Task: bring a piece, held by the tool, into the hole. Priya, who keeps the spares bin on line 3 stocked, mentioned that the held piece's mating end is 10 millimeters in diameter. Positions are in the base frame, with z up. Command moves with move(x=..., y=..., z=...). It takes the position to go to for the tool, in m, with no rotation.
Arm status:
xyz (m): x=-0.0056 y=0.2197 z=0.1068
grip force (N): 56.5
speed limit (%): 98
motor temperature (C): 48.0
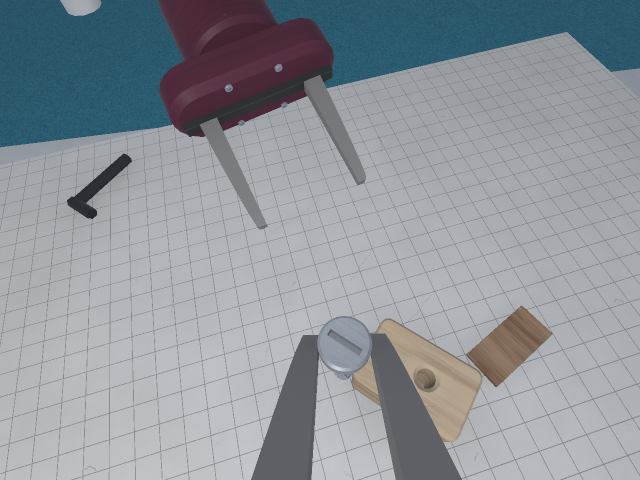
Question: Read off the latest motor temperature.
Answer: 48.0 C

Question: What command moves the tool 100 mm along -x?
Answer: move(x=-0.1056, y=0.2197, z=0.1068)
